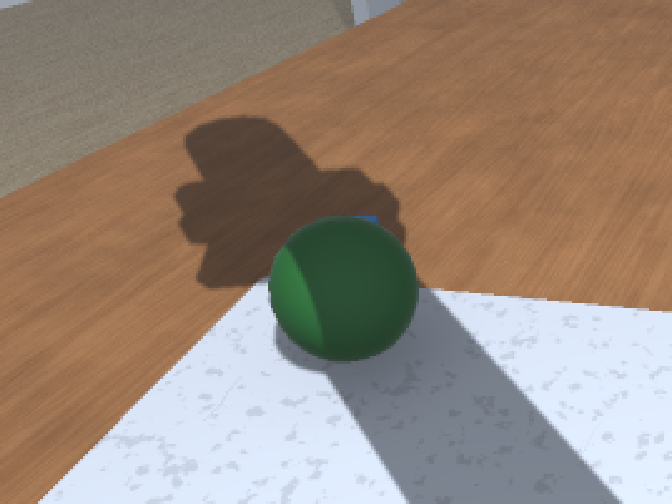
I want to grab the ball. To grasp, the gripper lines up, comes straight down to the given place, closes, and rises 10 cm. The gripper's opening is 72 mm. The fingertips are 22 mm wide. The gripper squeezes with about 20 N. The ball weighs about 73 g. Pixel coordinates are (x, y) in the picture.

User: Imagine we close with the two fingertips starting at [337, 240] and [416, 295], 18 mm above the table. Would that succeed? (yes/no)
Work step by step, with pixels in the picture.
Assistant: Way in: a finger hits the ball at [380, 233].
Answer: no
